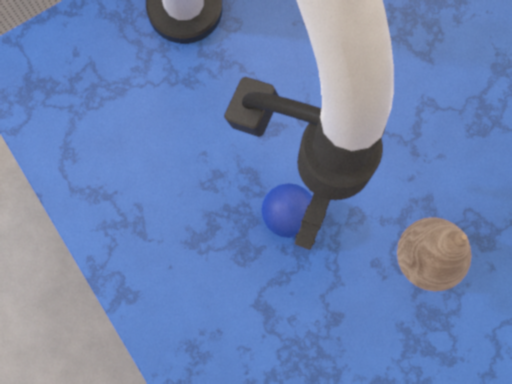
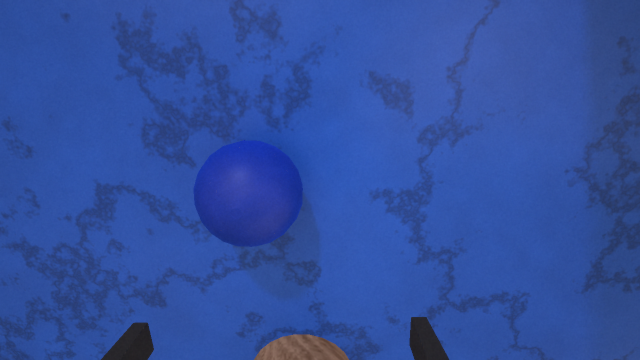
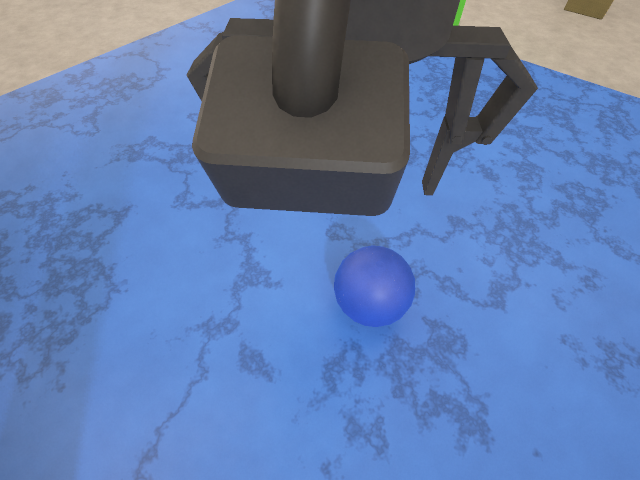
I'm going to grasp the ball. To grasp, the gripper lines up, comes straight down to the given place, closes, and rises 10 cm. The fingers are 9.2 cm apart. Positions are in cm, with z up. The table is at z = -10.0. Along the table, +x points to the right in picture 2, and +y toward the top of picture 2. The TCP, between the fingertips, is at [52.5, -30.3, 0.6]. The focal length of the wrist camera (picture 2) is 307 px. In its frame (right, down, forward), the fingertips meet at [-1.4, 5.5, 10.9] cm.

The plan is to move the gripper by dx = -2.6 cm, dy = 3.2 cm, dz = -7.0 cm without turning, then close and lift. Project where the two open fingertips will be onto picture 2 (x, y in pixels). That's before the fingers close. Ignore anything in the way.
[163, 190] and [331, 185]

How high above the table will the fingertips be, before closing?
3.5 cm

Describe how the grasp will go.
It's held firmly, and lifts cleanly.

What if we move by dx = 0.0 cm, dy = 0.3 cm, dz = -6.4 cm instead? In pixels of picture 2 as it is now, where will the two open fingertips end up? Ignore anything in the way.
[212, 242] and [378, 238]

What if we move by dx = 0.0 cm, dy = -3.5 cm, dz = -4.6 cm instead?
[207, 323] and [380, 320]
